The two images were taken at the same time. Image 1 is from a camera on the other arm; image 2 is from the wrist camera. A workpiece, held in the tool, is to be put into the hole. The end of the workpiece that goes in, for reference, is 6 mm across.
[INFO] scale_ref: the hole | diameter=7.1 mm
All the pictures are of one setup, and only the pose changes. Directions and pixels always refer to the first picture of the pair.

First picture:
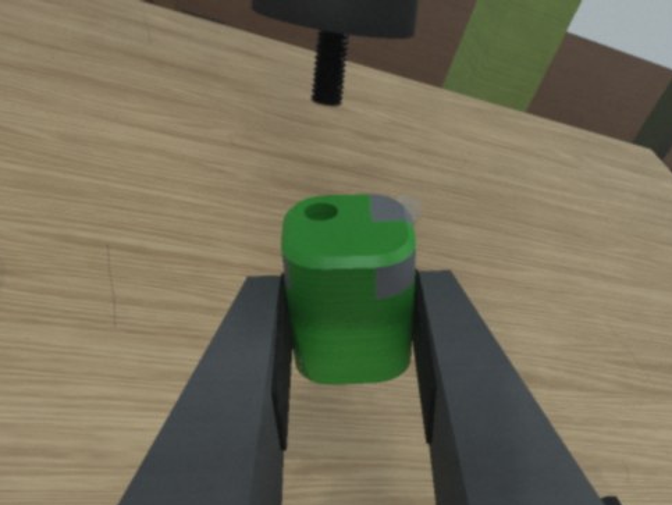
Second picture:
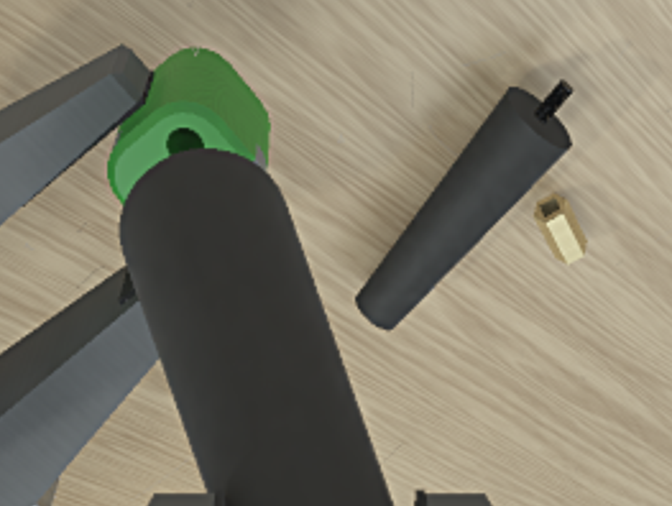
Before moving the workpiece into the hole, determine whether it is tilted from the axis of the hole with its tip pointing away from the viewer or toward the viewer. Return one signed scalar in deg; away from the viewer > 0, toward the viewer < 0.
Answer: -9

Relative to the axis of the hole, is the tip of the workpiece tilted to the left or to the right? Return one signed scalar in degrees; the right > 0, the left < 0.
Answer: -9

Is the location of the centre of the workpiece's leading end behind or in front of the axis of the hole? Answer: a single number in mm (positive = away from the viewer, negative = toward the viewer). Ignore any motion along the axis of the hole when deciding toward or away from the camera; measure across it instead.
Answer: 2.1
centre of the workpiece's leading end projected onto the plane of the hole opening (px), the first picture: x=332, y=205
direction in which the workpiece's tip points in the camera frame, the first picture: [-0.16, 0.84, 0.53]
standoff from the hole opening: 21.8 mm

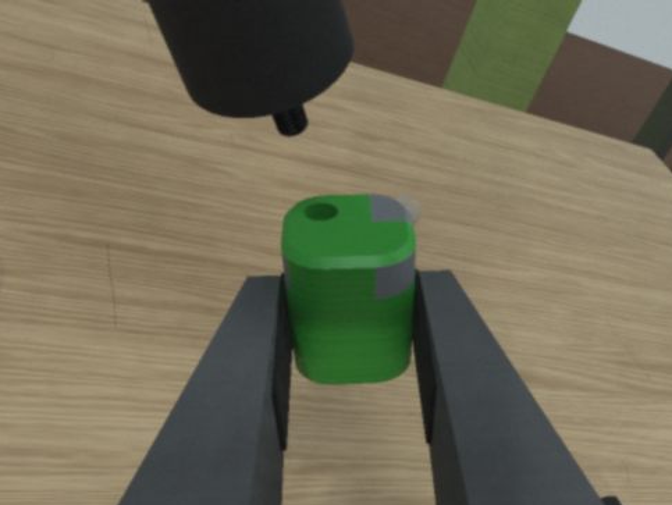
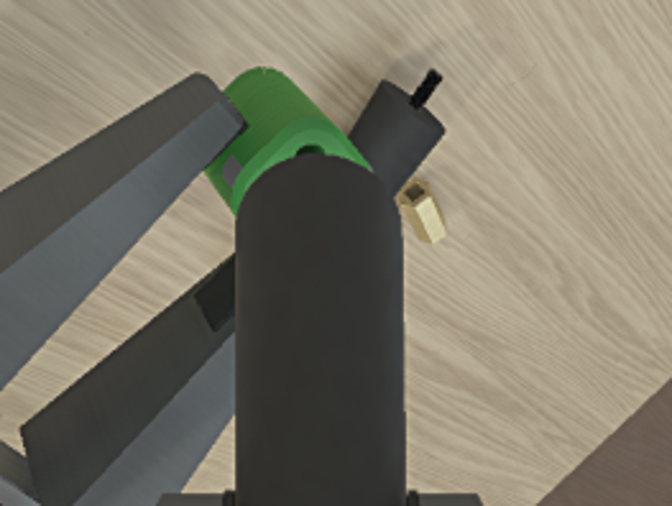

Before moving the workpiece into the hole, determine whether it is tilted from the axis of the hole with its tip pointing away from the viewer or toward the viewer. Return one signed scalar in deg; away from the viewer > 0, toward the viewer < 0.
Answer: 15

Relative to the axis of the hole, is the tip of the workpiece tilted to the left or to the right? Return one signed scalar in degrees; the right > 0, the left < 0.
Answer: 12

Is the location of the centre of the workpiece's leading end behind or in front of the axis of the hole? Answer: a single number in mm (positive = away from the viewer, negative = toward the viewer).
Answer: -3.2
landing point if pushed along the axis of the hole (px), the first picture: x=301, y=220
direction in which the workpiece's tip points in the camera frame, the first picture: [0.15, 0.52, 0.84]
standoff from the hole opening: 19.7 mm
